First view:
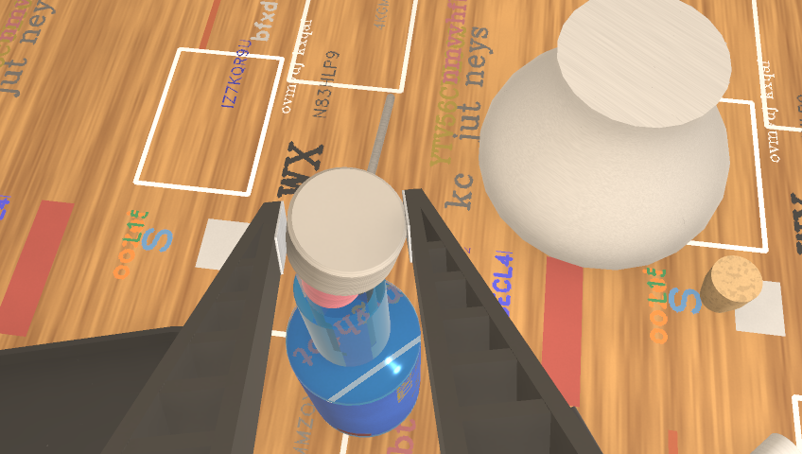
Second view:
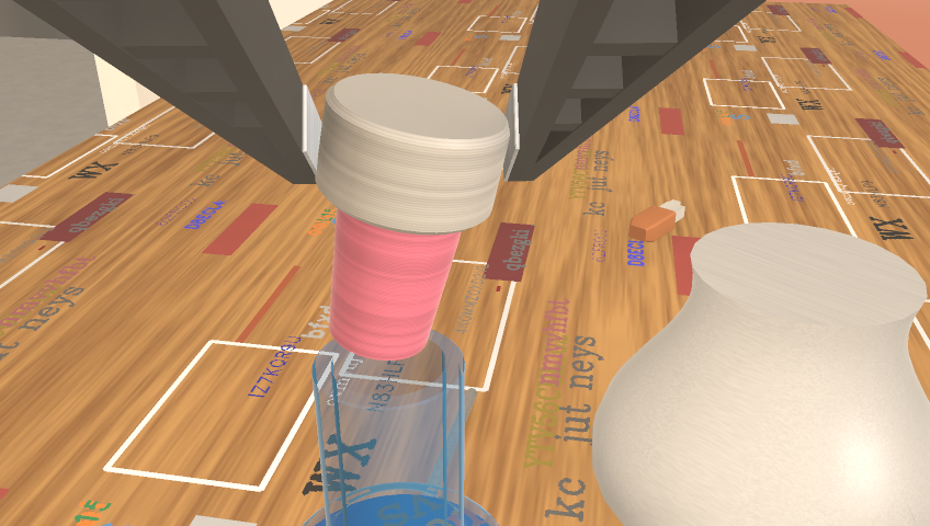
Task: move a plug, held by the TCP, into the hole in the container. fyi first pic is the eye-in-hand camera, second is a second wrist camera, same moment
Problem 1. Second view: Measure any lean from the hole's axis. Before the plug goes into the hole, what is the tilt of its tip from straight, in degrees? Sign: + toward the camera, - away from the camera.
-3°
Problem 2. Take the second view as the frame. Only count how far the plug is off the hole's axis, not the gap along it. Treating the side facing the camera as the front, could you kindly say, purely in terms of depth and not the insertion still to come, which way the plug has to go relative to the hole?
Toward the back
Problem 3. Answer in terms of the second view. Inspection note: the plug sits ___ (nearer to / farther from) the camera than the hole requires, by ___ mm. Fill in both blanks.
Nearer to, 1 mm
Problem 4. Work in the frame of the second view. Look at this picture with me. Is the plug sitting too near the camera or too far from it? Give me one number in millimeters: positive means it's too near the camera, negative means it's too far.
+1 mm
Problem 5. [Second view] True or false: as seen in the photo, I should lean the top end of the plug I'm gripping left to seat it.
True
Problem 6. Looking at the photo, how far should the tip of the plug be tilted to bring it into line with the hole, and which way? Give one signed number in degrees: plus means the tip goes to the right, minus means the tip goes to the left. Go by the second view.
11°
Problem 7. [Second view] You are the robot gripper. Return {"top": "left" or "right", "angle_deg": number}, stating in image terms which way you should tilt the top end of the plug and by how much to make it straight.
{"top": "left", "angle_deg": 11}
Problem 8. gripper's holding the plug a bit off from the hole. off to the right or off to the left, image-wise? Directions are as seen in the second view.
to the left
